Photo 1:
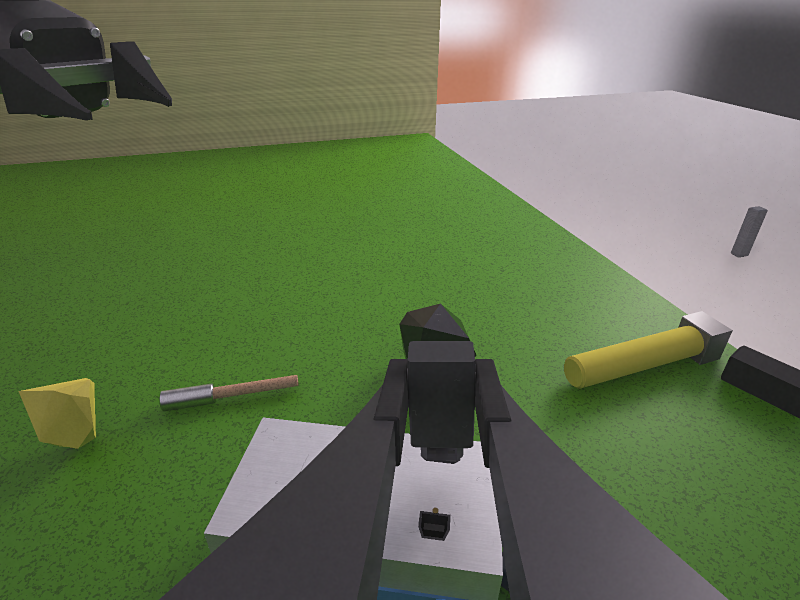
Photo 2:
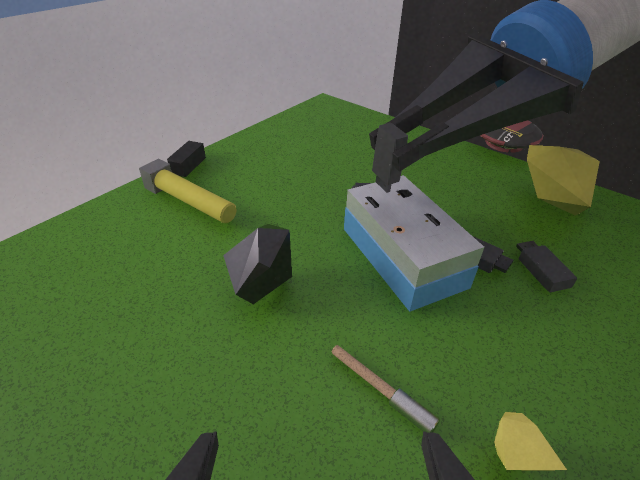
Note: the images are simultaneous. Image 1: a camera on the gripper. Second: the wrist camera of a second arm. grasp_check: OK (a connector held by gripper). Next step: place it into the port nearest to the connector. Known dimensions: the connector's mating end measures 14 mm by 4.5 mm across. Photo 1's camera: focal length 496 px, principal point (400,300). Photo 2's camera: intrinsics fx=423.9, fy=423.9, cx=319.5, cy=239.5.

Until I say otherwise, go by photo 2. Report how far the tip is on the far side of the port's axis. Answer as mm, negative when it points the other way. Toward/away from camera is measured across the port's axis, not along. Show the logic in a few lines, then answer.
Photo 2: tip at (383,186), port at (372,201)
Photo 1: tip at (442,455), port at (440,457)
Let g be the gap along the axis, d the offset away from photo 2's camera, and s the offset to the right in photo 2
s ≈ 6.1 mm
In photo 2 it looks 11.2 mm out along the axis: 0.82 g + 0.58 d - 0.01 s = 11.2
In photo 1 it looks 0.5 mm out along the axis: 0.65 g - 0.45 d - 0.62 s = 0.5
Solving: g = 10.1 mm, d = 5.1 mm
=> 5.1

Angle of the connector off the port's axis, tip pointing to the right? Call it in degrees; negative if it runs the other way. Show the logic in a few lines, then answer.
Tip at (383,186)
30 mm back along its center line: (390,149)
If it were straight, that would be at (389,148)
The difference has a component of 1.3 px to the right
At about 1.55 px/mm, that's 1.3 / 1.55 = 0.8 mm
Its top leans asin(0.8 / 30) = 2° that way, so its tip points to the left
=> -2

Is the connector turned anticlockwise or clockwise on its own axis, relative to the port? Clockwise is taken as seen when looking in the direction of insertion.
anticlockwise

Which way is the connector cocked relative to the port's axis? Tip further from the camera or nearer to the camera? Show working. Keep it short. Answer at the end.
If it were straight, the connector would be seen about 57° from end-on
It's seen about 54° from end-on
Its top leans 57 - 54 = 3° nearer to the camera, so its tip points further from the camera
=> further
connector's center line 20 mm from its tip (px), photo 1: (441,411)
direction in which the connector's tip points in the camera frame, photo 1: [0.05, 0.85, 0.52]
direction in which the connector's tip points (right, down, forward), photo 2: [-0.04, 0.72, 0.69]
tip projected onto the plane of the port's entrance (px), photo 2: (381,198)
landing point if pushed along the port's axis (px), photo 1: (440,475)

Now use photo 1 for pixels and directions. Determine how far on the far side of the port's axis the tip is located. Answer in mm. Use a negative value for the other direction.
-7.9

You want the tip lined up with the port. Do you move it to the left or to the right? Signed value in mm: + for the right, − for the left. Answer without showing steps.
-0.5
